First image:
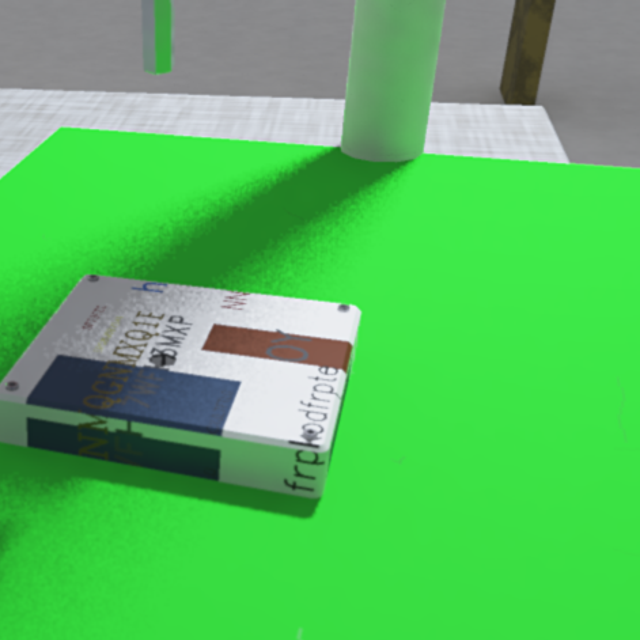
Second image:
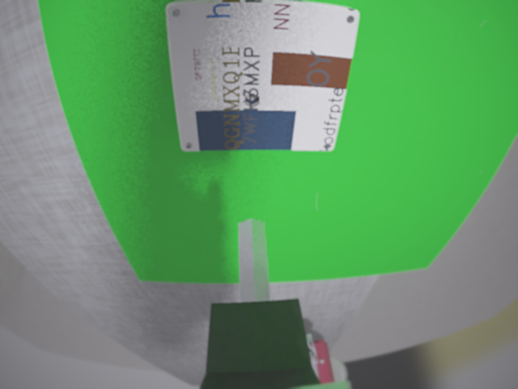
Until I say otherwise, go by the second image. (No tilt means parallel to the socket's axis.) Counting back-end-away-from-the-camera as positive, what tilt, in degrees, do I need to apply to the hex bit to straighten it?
-10 degrees
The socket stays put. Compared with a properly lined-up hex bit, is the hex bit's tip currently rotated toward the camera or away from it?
The tip is rotated 10° toward the camera.
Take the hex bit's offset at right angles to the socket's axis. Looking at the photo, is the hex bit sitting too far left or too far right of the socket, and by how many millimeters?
Too far left, 3.4 mm
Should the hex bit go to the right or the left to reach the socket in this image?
The right
